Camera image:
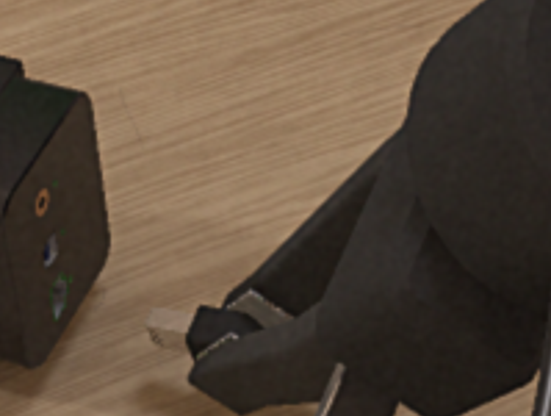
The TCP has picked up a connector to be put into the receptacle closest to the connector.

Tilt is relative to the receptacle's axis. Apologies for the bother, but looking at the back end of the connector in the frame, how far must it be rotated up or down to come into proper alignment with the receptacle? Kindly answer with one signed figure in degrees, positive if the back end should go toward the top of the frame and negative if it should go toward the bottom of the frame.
-4°
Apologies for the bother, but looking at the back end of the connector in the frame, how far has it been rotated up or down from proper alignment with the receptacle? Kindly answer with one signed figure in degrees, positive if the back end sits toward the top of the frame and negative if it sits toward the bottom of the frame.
+4°
